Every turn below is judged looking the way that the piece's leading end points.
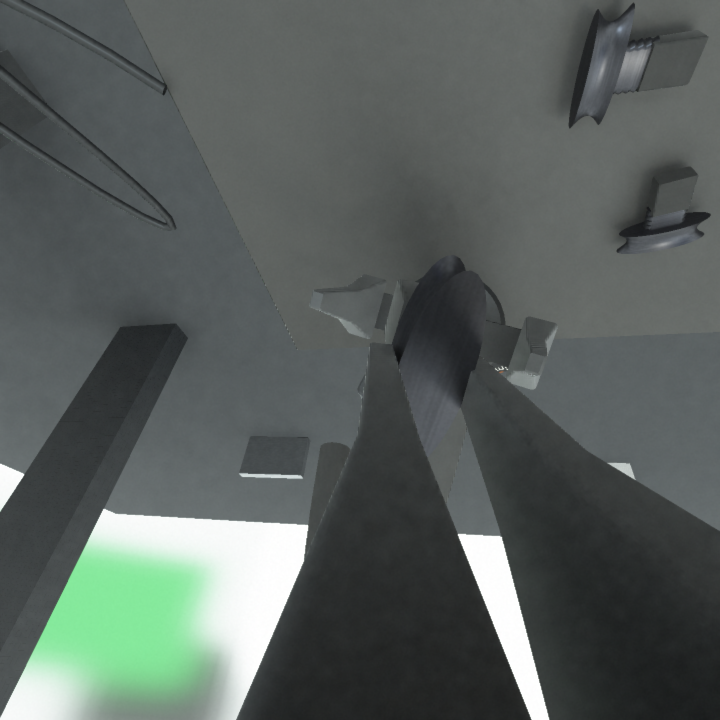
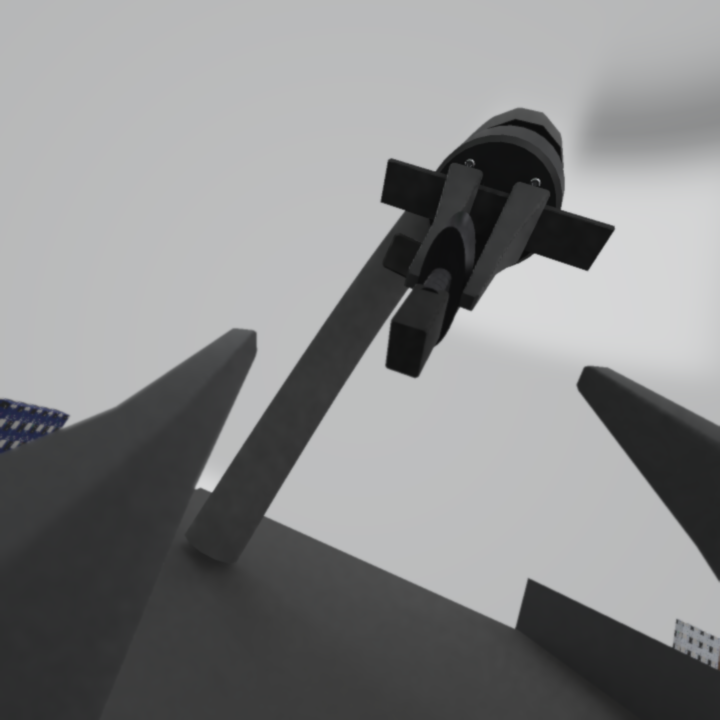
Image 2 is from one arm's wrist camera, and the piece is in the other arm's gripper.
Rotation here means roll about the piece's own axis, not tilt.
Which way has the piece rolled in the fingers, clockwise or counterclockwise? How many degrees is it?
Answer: Clockwise, 6°
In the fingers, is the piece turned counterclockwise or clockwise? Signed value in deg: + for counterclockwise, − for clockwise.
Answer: -6
